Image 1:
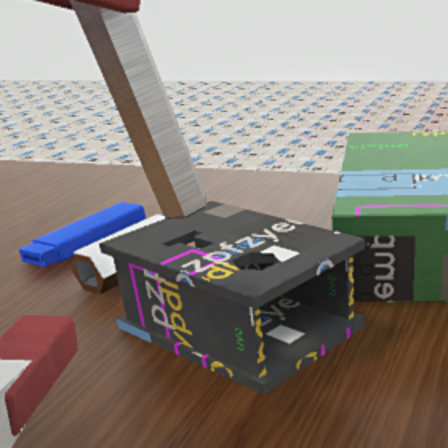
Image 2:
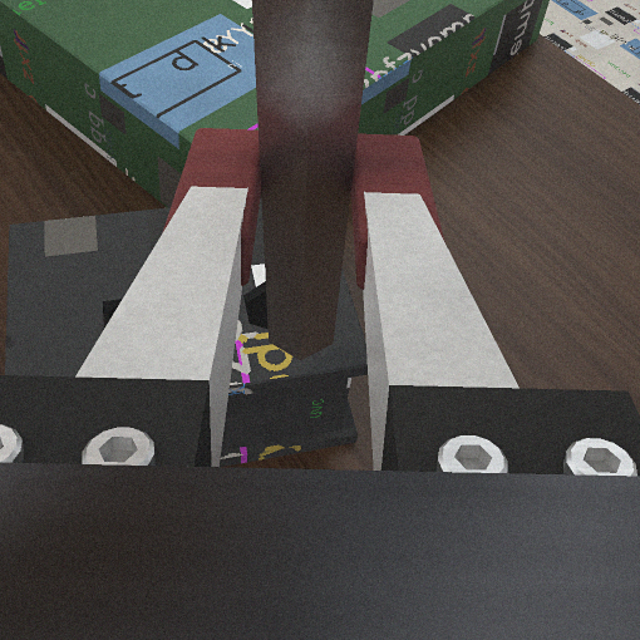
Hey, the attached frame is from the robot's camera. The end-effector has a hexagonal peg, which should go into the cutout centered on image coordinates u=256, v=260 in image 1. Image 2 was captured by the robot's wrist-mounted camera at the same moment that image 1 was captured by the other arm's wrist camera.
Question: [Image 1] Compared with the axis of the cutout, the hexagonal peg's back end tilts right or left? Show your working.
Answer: Leading end at (186, 209)
30 mm back along its center line: (140, 96)
If it were straight, that would be at (167, 89)
The difference has a component of 27.5 px left
At about 4.19 px/mm, that's 27.5 / 4.19 = 6.6 mm
Its back end leans asin(6.6 / 30) = 13° that way, so its leading end points right
Answer: left
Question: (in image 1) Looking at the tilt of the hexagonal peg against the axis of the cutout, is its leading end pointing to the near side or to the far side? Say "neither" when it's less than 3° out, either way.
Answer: far side
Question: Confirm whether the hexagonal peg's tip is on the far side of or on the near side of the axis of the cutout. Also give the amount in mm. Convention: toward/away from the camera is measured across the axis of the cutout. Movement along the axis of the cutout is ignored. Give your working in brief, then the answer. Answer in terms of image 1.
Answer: Image 1: leading end at (186, 209), cutout at (256, 260)
Image 2: leading end at (301, 327), cutout at (276, 305)
Let g be the gap along the axis, d the offset away from image 1's camera, and s the offset to the right in image 1
s ≈ -17.7 mm
In image 1 it looks 15.3 mm out along the axis: 0.92 g + 0.39 d + 0.02 s = 15.3
In image 2 it looks 4.8 mm across the axis (right is positive): -0.89 d + 0.45 s = 4.8
Solving: g = 23.1 mm, d = -14.3 mm
Answer: near side, 14.3 mm
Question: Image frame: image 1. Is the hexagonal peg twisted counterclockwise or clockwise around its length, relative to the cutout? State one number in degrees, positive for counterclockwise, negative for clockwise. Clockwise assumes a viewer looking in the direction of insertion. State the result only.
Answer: -14
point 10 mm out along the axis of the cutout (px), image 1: (252, 230)
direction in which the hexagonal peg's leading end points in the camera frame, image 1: [0.25, 0.76, 0.60]
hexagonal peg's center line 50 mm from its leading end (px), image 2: (306, 178)
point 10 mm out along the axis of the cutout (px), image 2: (278, 276)
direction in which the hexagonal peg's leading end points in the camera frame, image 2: [-0.05, 0.54, 0.84]
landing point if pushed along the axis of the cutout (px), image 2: (294, 394)
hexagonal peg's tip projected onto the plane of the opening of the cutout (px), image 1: (199, 286)
